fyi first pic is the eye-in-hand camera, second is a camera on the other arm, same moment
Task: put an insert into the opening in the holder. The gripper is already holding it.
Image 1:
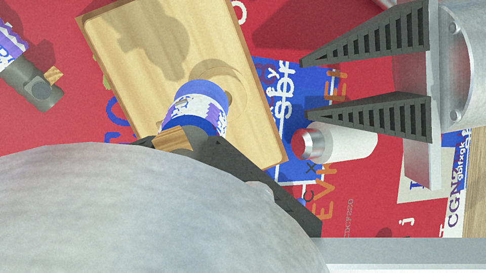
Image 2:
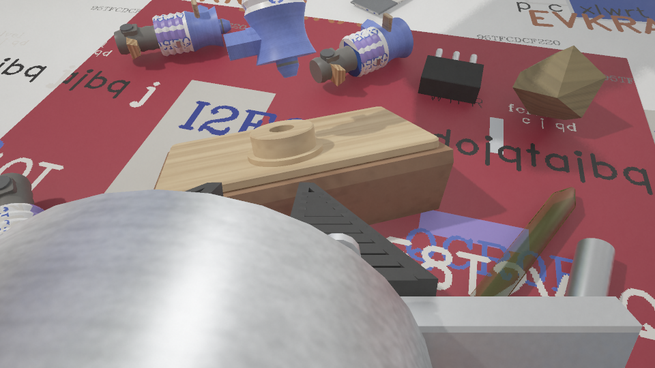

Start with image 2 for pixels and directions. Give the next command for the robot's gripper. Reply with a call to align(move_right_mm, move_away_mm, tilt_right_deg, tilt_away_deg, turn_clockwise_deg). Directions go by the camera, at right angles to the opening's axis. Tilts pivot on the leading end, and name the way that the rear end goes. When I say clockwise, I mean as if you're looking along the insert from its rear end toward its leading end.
align(-5.4, -6.8, 4, -8, 0)
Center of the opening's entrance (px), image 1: (222, 99)
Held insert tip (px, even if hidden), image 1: (202, 100)
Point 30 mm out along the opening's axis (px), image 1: (228, 122)
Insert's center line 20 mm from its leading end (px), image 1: (196, 122)
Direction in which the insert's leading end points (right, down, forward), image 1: [0.00, -0.43, 0.90]
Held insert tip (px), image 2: (290, 76)
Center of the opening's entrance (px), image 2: (281, 128)
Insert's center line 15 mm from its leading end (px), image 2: (278, 27)
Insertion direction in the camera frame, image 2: [0.13, 0.91, 0.39]
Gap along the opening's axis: 14.1 mm
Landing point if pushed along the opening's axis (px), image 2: (297, 120)
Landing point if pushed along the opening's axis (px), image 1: (202, 91)
